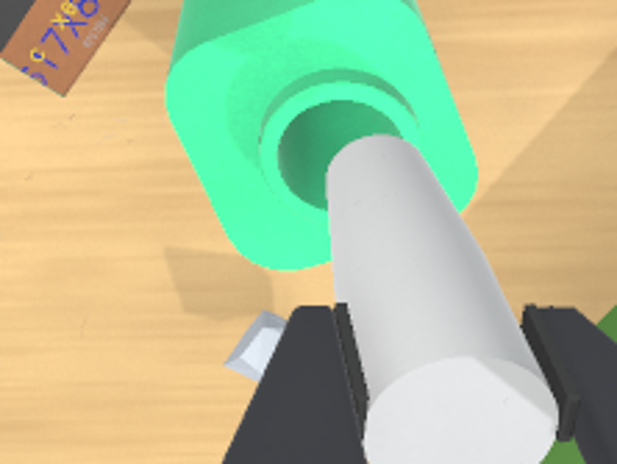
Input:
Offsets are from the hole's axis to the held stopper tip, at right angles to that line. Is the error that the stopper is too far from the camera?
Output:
No
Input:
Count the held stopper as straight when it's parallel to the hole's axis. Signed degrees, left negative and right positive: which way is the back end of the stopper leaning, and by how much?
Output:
+5°
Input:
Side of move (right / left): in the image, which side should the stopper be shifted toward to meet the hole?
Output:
Left
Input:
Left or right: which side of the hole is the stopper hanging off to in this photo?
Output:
right
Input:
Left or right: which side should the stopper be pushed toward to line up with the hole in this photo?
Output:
left
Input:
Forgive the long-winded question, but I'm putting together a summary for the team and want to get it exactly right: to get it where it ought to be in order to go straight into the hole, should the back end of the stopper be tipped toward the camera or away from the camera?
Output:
Toward
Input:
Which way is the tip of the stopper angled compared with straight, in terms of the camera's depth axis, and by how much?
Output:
Toward the camera, 5°
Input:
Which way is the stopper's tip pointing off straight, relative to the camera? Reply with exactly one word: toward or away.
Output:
toward
